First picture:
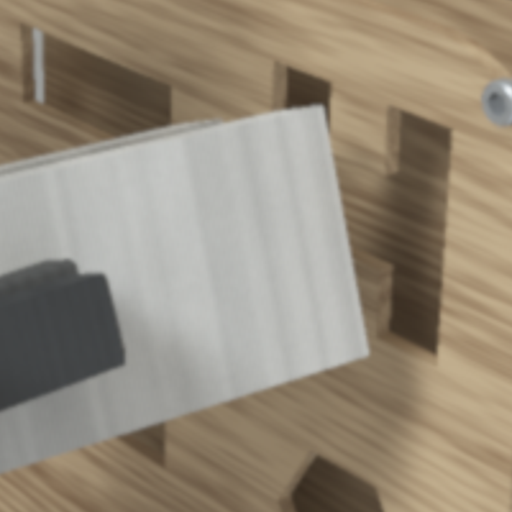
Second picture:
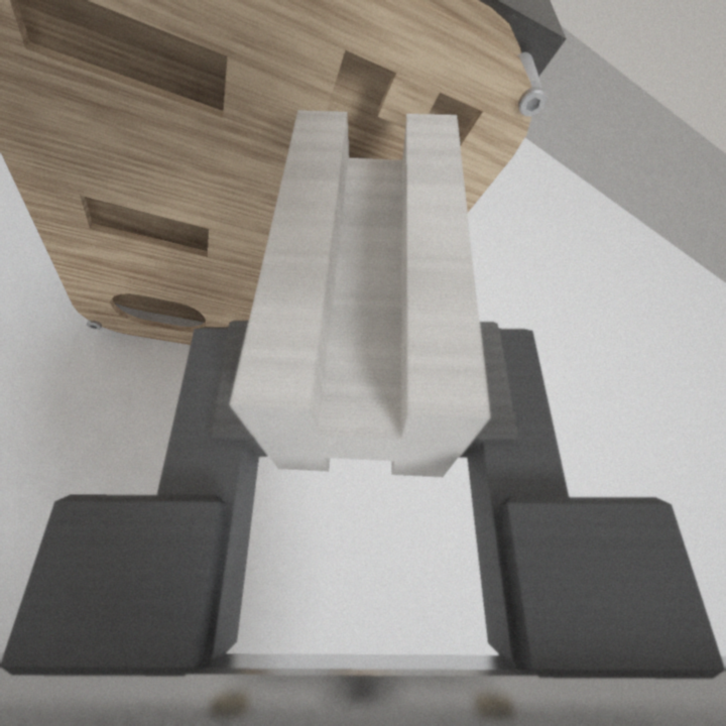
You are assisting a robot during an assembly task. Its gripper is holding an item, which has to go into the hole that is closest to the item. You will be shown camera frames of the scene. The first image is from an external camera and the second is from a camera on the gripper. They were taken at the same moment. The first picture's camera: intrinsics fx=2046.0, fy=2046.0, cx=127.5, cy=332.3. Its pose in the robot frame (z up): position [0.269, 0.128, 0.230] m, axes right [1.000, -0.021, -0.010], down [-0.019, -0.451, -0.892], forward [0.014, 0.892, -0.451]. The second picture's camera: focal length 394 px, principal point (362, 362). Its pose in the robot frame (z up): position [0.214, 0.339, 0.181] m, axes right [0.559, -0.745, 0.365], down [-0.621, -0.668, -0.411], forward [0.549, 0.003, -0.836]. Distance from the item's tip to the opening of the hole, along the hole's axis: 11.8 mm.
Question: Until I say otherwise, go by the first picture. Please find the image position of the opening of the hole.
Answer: (353, 211)

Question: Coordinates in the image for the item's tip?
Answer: (270, 234)

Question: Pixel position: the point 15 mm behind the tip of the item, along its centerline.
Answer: (174, 261)

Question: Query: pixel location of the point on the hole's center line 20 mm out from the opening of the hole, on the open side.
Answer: (235, 252)

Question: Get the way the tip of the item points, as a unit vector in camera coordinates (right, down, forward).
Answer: [0.83, -0.24, 0.51]

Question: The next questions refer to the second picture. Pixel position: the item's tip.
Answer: (374, 182)

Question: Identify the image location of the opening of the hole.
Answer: (386, 149)

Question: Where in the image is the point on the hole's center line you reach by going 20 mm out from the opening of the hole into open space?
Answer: (388, 209)

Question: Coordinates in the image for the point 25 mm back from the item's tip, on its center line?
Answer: (370, 265)

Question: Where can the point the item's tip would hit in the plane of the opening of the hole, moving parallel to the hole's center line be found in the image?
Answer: (374, 149)

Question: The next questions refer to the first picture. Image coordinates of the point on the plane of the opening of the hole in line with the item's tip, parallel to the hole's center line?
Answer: (338, 211)

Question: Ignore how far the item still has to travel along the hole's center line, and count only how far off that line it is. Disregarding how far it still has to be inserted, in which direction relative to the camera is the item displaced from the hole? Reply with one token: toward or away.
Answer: away

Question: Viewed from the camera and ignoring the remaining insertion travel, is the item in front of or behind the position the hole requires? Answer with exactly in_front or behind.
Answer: behind

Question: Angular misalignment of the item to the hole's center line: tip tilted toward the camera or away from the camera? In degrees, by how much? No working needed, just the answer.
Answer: 2 degrees toward

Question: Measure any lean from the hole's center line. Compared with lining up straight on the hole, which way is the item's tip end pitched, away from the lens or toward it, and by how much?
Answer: Toward the lens, 2°

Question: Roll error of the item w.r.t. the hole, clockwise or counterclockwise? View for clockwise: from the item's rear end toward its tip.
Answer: counterclockwise

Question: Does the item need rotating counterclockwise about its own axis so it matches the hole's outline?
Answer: no

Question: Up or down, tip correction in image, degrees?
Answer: Up 3°

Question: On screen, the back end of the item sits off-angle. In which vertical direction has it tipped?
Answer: Up
